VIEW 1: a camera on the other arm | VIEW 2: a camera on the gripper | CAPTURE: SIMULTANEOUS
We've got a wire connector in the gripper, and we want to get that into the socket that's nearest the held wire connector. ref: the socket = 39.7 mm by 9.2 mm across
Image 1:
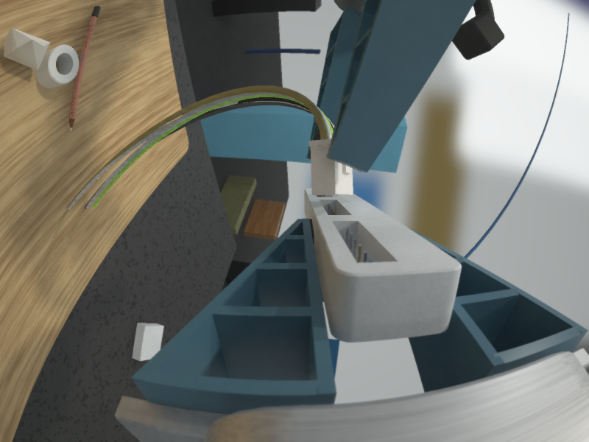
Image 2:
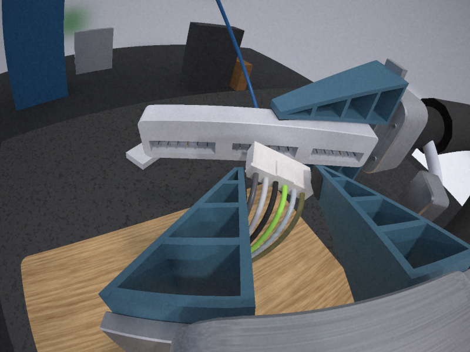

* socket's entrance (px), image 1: (333, 206)
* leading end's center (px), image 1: (335, 195)
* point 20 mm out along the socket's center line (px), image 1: (333, 160)
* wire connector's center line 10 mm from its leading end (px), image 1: (334, 170)
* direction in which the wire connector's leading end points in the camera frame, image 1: [0.03, 1.00, 0.08]
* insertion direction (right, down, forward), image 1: [0.00, 0.98, 0.22]
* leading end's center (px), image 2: (280, 158)
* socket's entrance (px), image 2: (265, 150)
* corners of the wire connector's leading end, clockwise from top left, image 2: (254, 140), (310, 167), (301, 175), (247, 150)
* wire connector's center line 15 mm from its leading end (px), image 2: (280, 178)
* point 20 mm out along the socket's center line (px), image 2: (269, 175)
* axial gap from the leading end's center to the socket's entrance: 0.006 m
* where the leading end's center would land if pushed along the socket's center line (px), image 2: (278, 151)
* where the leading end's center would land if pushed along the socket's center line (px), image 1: (335, 209)
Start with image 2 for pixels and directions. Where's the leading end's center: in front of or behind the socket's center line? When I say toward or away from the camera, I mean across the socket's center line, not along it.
behind
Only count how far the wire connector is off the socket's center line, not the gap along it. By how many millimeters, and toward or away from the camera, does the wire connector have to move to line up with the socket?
3 mm toward the camera.
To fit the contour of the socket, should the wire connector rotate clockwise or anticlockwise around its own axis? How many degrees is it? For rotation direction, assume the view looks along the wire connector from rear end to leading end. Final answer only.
anticlockwise, 20.9°
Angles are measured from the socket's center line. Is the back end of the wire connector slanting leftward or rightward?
It slants leftward.
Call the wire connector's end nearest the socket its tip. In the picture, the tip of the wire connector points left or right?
right
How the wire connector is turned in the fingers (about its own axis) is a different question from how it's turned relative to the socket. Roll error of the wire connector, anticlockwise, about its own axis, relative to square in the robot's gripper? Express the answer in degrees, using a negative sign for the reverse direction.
-27.1
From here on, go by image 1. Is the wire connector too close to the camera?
Yes.
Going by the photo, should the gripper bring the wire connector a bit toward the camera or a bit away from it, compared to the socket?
A bit away from the camera, 8 mm.
